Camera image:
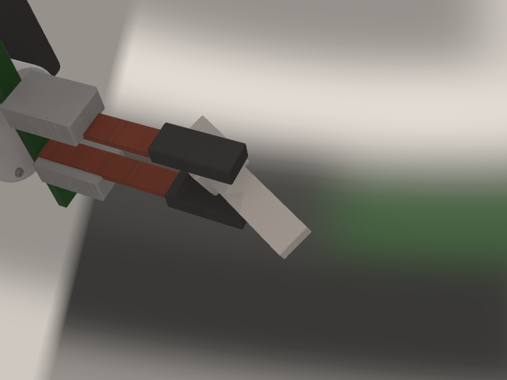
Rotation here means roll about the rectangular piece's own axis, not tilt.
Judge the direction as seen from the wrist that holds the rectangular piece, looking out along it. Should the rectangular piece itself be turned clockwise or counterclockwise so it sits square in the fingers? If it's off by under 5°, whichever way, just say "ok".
Counterclockwise
